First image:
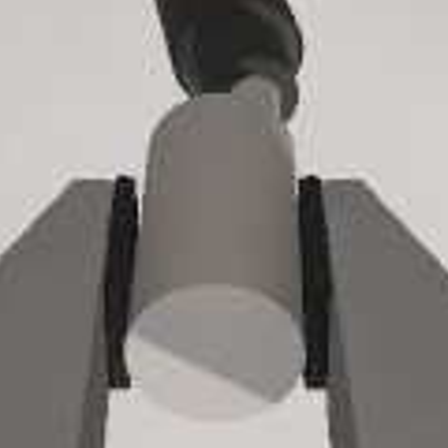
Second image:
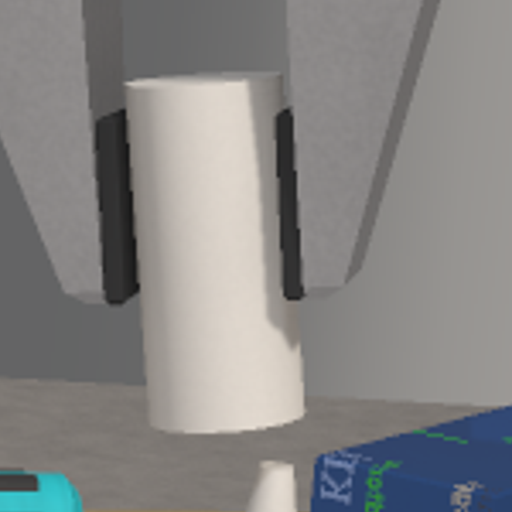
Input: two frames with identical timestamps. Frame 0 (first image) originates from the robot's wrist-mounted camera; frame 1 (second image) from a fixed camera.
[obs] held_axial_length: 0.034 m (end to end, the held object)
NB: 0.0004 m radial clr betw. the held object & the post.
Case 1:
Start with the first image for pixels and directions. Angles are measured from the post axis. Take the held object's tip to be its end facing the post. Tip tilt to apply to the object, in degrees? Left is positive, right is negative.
+9°

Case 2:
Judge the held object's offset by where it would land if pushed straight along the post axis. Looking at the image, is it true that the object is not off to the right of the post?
Yes

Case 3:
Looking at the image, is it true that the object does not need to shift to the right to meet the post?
No
